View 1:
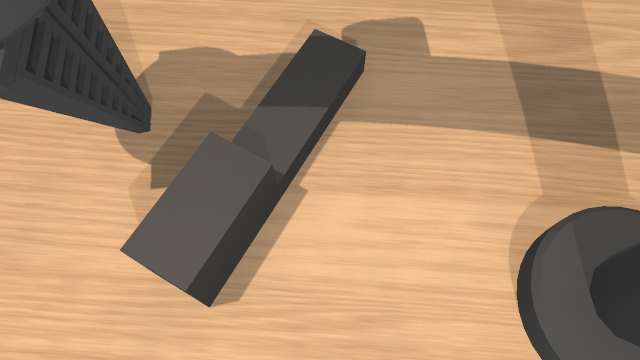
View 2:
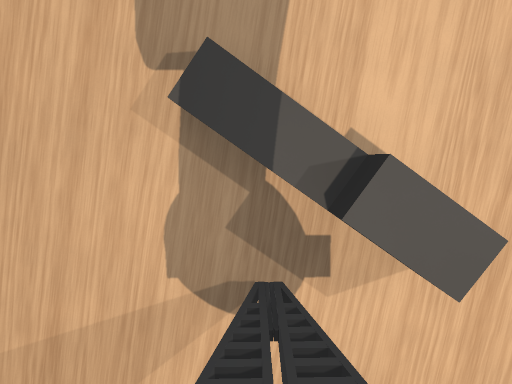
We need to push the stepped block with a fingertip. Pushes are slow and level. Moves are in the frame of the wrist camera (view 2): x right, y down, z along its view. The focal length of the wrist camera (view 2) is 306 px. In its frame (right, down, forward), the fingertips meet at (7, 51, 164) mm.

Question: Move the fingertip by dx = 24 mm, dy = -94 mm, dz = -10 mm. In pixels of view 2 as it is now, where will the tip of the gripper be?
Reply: (316, 105)

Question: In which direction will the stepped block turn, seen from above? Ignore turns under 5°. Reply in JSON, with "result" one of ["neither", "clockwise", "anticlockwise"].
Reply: {"result": "clockwise"}
